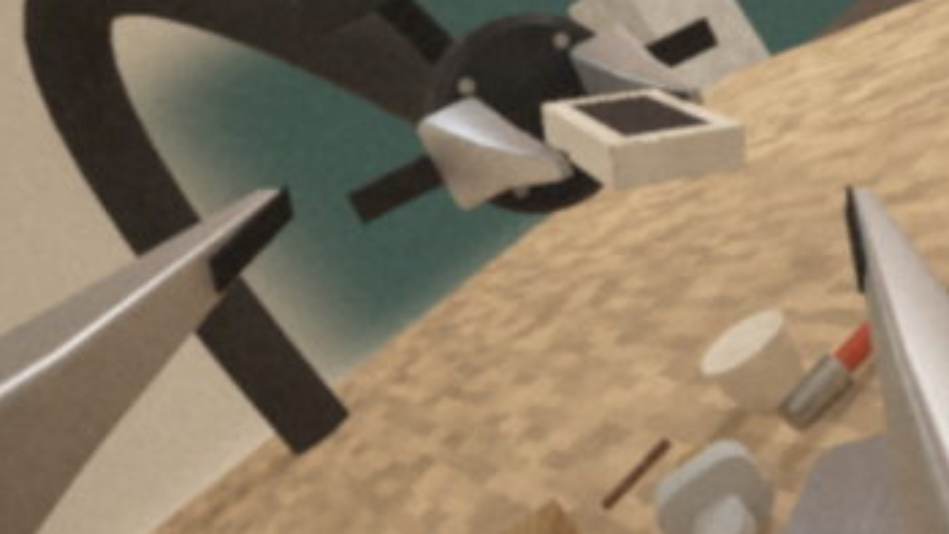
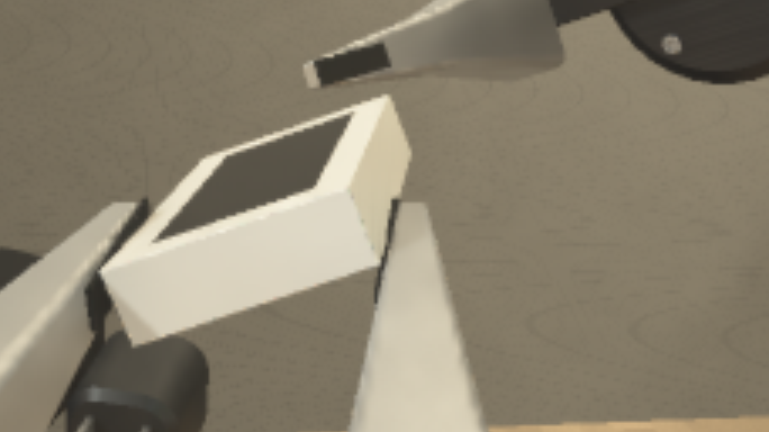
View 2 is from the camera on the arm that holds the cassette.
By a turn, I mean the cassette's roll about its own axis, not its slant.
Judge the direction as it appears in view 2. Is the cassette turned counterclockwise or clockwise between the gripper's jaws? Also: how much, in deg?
Counterclockwise, 19.2 degrees
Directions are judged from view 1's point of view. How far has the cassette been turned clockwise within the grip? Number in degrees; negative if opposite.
19.2
